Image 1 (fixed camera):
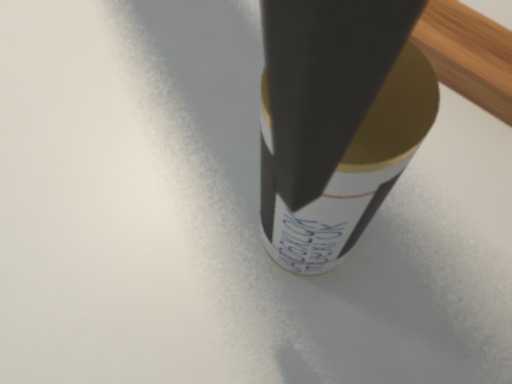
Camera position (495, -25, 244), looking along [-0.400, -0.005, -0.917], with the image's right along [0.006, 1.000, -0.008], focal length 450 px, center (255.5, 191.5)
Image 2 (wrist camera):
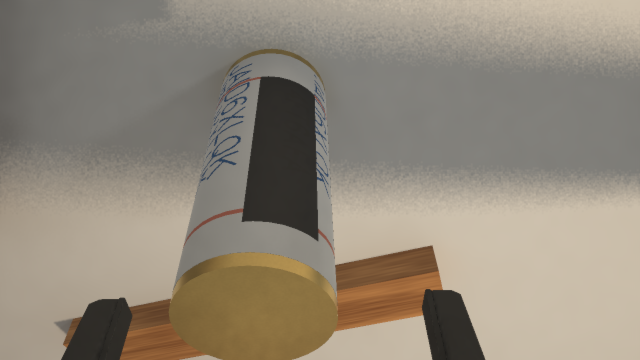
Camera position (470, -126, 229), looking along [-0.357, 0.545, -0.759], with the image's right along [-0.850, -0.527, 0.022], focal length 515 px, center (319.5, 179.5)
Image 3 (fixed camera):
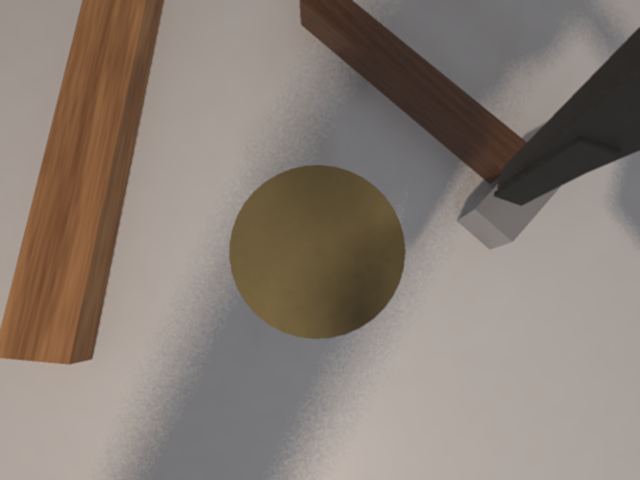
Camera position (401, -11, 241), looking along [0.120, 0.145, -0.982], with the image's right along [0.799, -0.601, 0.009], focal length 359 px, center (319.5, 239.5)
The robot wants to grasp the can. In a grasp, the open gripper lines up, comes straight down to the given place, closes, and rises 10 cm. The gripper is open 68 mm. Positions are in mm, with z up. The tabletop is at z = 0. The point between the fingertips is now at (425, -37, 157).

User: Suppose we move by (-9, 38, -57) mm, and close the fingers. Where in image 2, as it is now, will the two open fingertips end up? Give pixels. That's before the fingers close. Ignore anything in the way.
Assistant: (160, 235) and (348, 230)

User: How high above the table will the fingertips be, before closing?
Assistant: 99 mm

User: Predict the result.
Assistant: It's held firmly, and lifts cleanly.
